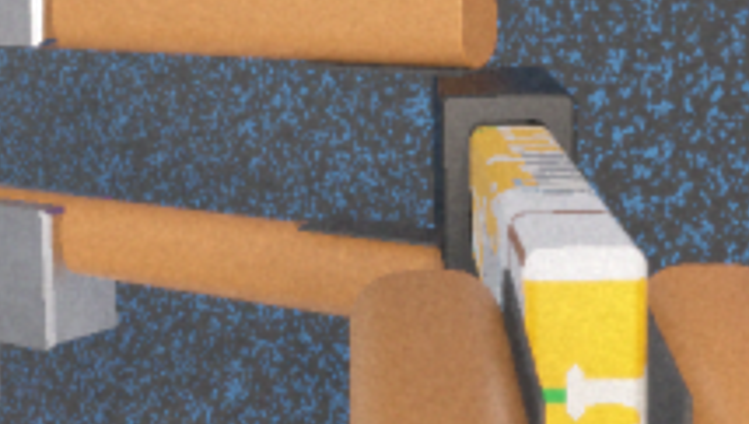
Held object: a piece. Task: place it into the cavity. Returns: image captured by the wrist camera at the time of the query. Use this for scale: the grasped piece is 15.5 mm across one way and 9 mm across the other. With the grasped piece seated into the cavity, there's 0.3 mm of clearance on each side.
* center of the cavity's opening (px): x=509, y=186
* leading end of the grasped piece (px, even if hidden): x=510, y=192
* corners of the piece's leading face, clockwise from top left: x=478, y=133, x=542, y=132, x=543, y=251, x=479, y=252
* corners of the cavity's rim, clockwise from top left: x=467, y=120, x=549, y=119, x=550, y=252, x=469, y=254
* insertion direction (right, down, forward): [0.02, -0.12, 0.99]
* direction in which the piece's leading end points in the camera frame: [0.02, -0.12, 0.99]

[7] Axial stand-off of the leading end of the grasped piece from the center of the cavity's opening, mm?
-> Hard to tell from nearly end-on: roughly 0 to 16 mm. A look from the side would help.
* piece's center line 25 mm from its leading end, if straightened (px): x=530, y=234
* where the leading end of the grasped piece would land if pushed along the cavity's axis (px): x=504, y=178

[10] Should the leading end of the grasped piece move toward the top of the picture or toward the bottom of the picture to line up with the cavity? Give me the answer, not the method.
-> down

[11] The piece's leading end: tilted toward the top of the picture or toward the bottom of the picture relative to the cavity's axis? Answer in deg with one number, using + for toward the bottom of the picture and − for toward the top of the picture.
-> 0
